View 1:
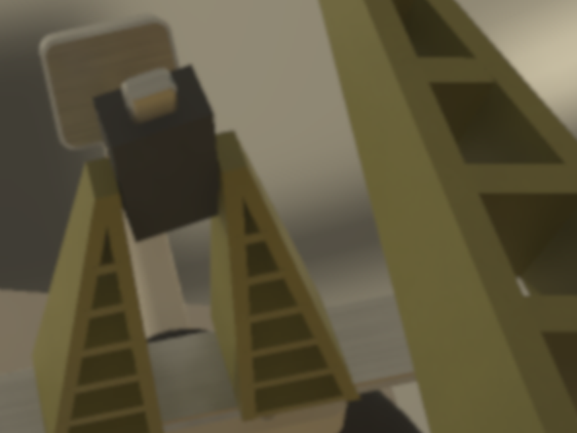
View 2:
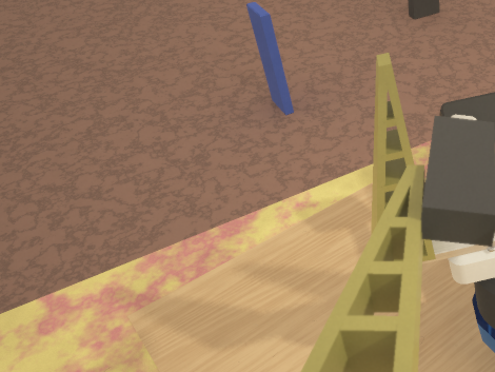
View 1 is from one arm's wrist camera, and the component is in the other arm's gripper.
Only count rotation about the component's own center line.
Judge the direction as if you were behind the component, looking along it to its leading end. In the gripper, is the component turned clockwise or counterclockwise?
clockwise

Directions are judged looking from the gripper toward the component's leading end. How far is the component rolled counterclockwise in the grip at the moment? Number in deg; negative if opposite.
-6

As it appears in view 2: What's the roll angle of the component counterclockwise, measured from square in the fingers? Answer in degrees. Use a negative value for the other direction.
-6
